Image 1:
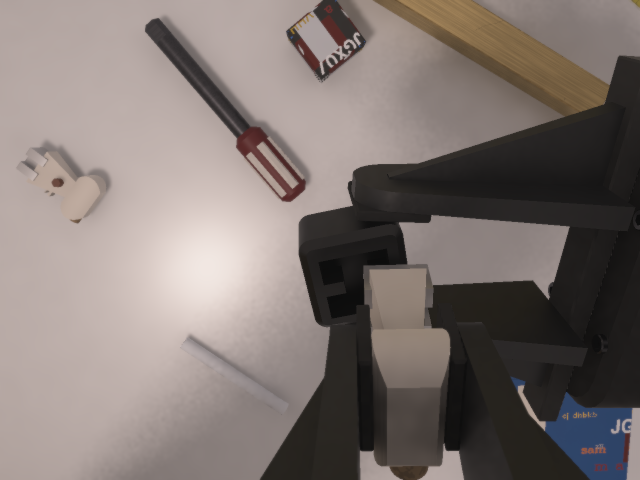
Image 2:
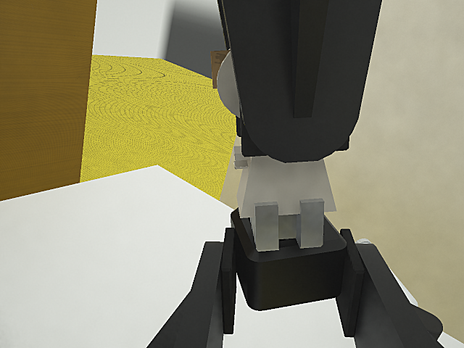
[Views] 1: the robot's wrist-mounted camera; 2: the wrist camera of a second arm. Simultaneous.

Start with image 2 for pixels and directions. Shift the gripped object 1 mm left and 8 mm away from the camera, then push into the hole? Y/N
No. Swing the gripped object's back end 2.0 degrees right and 4.9 degrees towards the camera, pivoting on its tip. Roll it 8.3 degrees counterclockwise, as seen from its back end. Then make that move, and slide it straight in.
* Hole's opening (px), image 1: (358, 284)
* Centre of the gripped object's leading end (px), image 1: (394, 290)
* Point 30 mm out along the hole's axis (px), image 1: (374, 369)
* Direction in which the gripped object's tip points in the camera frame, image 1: [0.04, -0.47, 0.88]
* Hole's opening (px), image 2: (282, 221)
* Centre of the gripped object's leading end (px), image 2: (283, 234)
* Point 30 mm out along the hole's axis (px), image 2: (285, 102)
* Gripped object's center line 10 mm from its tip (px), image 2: (283, 193)
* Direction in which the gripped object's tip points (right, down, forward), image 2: [0.05, 0.93, 0.36]
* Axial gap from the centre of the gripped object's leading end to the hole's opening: 2 mm
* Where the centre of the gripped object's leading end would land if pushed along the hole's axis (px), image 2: (283, 240)
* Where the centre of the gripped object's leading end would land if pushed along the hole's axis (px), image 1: (393, 286)
